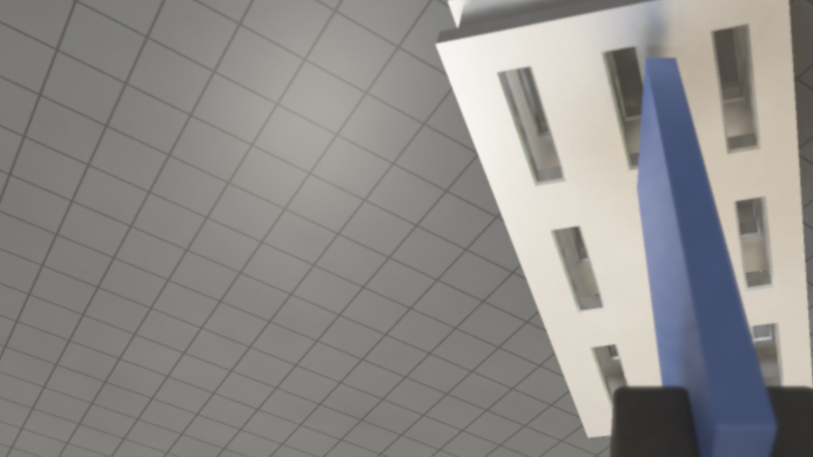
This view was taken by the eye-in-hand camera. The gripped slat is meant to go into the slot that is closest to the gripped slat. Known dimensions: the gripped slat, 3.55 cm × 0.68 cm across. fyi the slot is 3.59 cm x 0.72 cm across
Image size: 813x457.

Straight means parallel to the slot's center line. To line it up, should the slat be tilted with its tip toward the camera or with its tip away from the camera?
Tilt it 7° with its tip toward the camera.

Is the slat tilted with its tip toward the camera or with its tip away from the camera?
It's tilted 7° with its tip away from the camera.

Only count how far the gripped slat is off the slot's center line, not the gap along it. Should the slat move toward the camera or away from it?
away

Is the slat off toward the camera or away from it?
toward

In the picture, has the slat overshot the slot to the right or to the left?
It has overshot to the right.

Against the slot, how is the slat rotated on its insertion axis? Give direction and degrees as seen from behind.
Clockwise 13°
